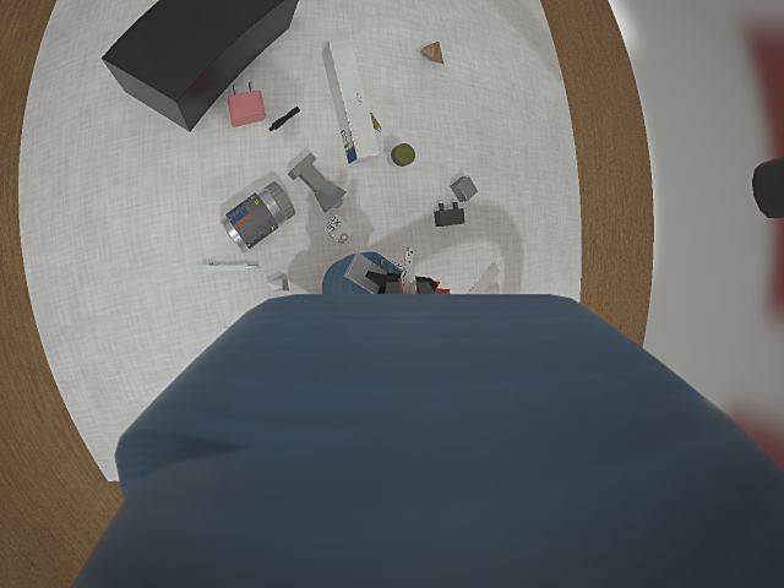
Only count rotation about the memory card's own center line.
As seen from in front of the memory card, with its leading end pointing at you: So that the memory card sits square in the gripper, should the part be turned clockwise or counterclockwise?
Clockwise
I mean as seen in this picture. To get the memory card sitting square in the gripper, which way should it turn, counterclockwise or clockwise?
Counterclockwise
